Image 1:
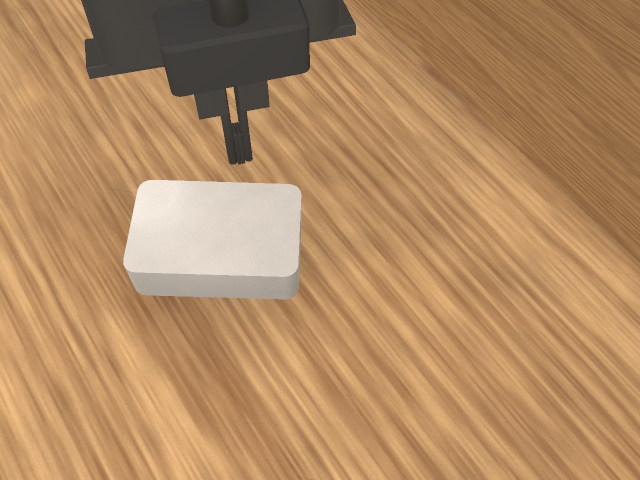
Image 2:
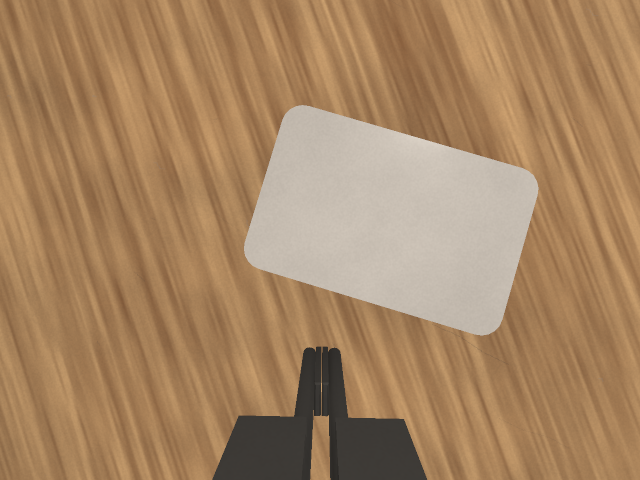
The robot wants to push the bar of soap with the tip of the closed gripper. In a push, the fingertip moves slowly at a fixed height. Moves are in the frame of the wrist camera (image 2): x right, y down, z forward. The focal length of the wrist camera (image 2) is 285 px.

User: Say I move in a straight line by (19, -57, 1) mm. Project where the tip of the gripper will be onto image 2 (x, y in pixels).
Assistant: (375, 196)

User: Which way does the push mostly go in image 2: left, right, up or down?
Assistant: up

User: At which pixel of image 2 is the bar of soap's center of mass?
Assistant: (382, 222)

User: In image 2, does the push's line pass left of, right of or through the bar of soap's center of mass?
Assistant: Left of it

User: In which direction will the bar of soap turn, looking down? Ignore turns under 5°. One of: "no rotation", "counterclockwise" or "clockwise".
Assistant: clockwise
